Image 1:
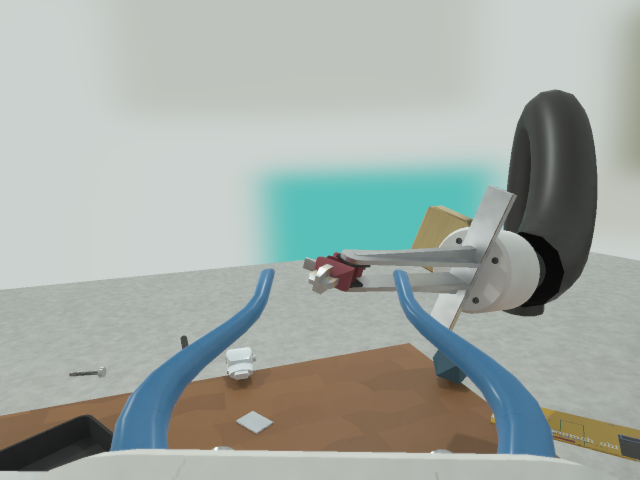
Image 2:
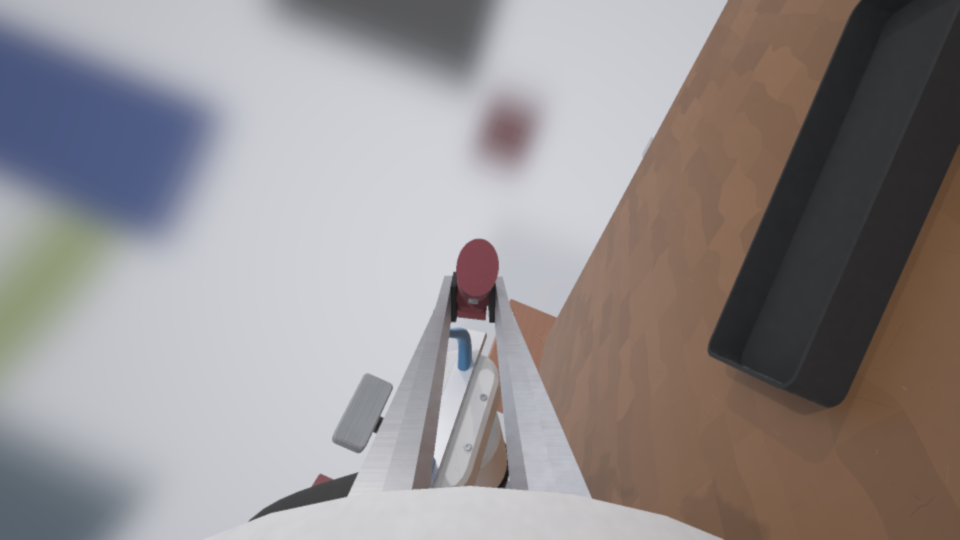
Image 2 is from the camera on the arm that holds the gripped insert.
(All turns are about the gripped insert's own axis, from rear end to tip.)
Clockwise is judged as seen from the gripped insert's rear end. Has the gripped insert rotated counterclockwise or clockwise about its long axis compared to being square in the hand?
clockwise
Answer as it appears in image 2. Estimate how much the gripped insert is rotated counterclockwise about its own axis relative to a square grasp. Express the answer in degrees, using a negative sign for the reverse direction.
-5
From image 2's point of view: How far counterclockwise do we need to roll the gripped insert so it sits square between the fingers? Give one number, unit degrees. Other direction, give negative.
5
